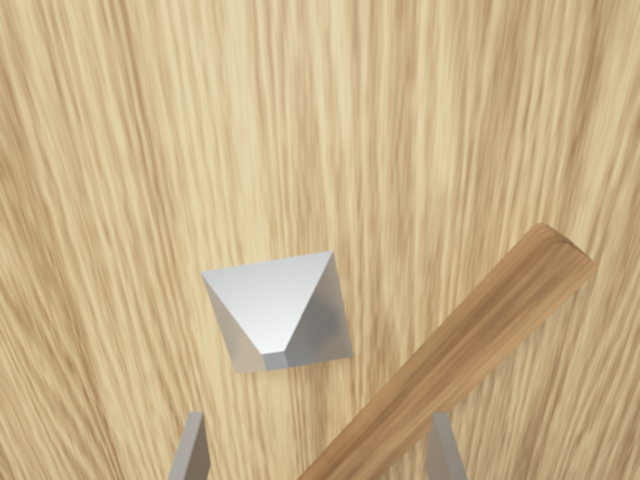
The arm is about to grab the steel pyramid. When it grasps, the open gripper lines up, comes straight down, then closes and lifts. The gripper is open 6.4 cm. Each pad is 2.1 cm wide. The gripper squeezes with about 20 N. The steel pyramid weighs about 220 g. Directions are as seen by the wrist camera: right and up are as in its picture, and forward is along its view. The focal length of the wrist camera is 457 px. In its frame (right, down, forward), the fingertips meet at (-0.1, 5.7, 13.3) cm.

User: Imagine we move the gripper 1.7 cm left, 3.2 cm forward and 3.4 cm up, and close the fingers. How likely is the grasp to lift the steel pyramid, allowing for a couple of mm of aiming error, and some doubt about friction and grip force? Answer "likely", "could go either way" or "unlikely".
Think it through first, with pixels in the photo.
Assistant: Open fingertips: (184, 304) and (361, 305)
Their height above the table: 1.5 cm
Way in: clear.
The fingers overlap it by 1.1 cm from their tips.
They meet a corner or a slope.
That's too steep for friction to hold.
Answer: unlikely

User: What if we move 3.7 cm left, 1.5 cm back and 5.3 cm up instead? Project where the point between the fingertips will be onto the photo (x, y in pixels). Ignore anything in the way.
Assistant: (173, 256)

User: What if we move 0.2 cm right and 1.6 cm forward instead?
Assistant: (325, 415)

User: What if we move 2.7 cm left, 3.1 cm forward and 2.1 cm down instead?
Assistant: (242, 457)

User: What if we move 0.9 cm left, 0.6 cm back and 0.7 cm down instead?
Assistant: (286, 471)
